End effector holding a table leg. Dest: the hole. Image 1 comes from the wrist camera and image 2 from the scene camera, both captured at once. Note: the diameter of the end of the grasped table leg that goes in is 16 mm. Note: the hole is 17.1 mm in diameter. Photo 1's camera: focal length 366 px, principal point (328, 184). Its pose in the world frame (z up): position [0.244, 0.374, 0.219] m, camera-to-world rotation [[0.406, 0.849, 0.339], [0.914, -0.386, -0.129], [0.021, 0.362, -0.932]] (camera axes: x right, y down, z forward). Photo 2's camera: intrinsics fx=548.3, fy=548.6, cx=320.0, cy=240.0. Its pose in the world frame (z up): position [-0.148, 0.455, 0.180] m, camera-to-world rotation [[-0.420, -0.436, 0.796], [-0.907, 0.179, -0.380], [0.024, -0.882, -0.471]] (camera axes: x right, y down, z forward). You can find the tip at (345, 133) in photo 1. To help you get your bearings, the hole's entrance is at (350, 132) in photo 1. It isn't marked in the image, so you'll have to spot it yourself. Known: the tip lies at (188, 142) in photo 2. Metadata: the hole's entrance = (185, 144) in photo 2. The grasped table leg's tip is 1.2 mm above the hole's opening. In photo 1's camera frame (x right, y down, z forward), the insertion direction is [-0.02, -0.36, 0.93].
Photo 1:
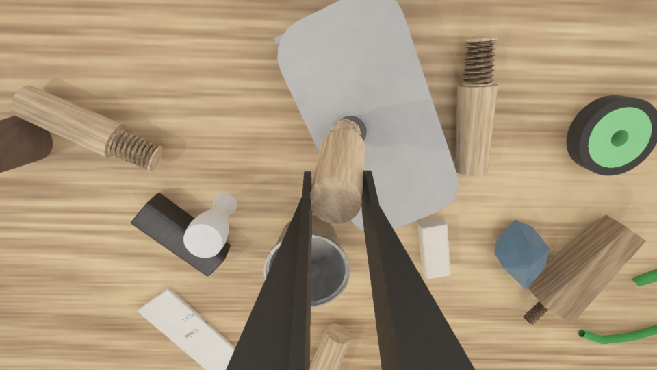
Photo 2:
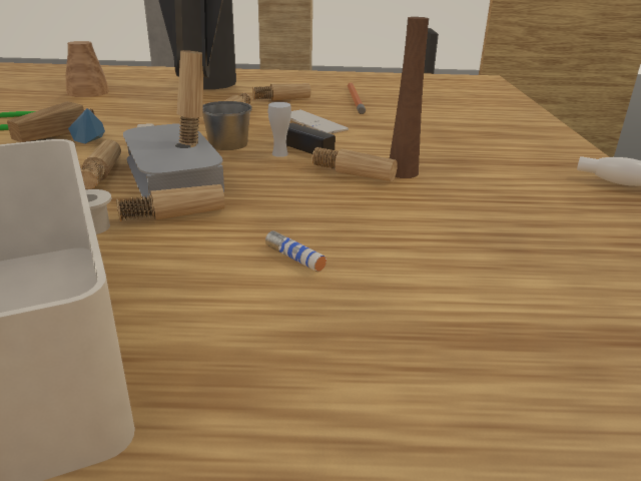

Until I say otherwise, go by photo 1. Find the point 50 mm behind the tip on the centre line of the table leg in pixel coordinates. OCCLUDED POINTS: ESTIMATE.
(339, 175)
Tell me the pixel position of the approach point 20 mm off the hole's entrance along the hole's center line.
(353, 142)
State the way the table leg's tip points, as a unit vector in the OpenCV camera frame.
[0.09, -0.44, 0.89]
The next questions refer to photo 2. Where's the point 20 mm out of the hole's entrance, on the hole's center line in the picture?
(183, 120)
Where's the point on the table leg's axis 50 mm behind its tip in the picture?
(191, 80)
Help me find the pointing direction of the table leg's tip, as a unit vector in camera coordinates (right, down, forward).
[-0.13, 0.91, 0.39]
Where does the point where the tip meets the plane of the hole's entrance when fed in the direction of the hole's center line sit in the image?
(188, 144)
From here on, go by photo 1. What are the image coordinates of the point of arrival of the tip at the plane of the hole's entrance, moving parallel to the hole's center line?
(345, 133)
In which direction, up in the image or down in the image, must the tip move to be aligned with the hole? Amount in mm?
Up, 0.2 mm
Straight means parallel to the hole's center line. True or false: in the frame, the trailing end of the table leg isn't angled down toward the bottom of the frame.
False
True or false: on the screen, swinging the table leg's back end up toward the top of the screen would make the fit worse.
False
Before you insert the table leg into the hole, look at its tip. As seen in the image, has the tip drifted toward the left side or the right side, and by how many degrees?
The right side, 6 degrees
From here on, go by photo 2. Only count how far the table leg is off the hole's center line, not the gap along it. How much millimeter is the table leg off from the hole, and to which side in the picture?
2.4 mm to the right
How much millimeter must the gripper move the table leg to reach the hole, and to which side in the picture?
2.4 mm to the left
